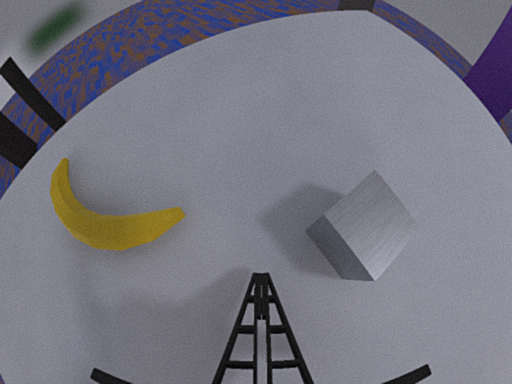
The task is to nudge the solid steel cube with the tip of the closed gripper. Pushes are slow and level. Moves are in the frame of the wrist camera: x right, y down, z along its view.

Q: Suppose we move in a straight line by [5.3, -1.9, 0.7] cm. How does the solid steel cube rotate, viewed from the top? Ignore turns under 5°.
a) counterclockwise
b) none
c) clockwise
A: b

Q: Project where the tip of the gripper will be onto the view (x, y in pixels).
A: [344, 238]
